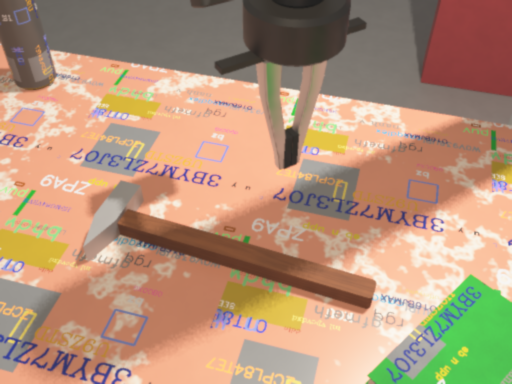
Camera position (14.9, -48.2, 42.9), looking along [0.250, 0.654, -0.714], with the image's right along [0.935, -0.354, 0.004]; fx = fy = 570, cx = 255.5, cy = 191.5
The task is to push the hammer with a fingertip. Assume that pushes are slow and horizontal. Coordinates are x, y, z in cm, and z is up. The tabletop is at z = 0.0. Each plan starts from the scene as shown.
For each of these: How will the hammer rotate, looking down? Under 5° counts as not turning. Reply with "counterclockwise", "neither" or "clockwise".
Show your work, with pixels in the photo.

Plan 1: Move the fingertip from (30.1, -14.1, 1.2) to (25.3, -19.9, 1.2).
Center of mass: (133, 220)
Path: (276, 218) to (251, 277)
Looking along the push, its line passes 13.1 cm left of the center of mass.
Pushing on the left turns it clockwise.
Answer: clockwise

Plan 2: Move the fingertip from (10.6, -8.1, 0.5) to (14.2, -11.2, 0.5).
Center of mass: (133, 220)
Path: (66, 232) to (110, 245)
Looking along the push, its line passes 3.1 cm right of the center of mass.
Pushing on the right turns it counterclockwise.
Answer: counterclockwise
